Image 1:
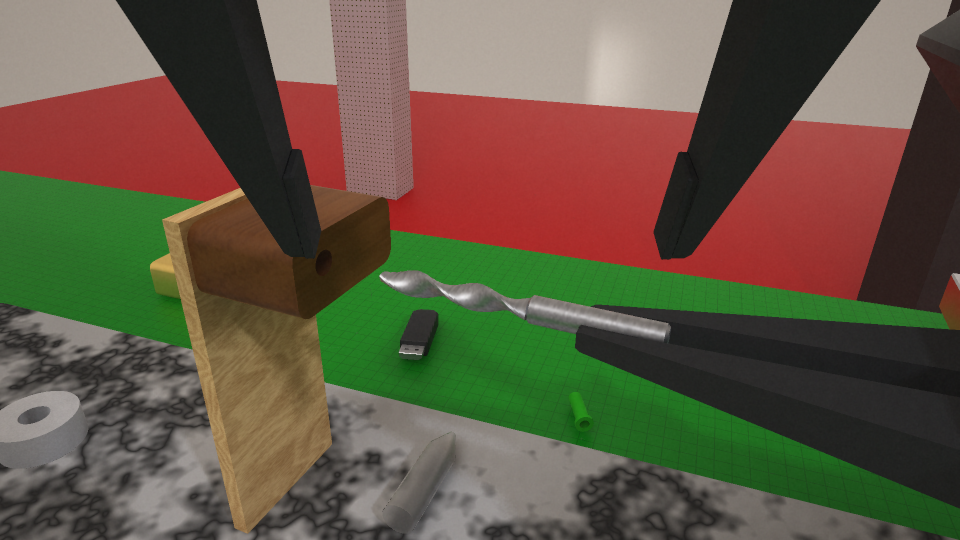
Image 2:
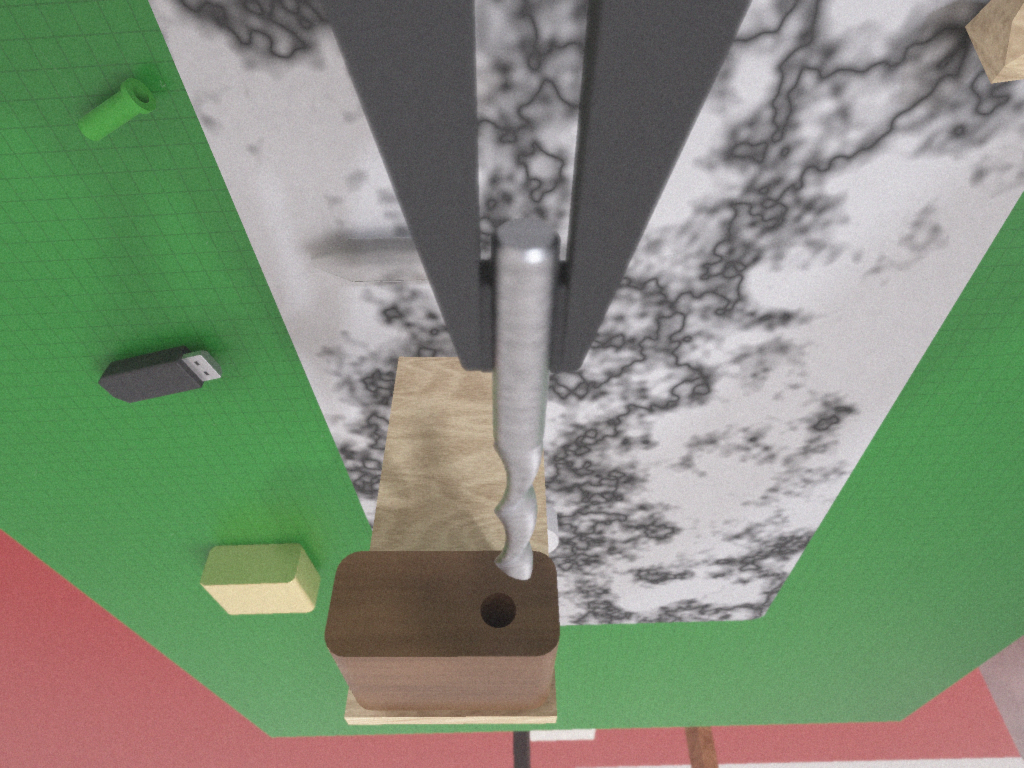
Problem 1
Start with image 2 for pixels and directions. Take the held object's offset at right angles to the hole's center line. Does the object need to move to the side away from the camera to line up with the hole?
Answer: Yes
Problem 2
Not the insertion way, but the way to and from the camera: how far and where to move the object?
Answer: 2 mm farther from the camera
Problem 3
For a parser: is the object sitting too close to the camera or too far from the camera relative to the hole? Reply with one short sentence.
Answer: It is too close to the camera.
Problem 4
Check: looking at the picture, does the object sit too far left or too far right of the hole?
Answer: Too far right
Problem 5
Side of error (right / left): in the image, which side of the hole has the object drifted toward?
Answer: Right
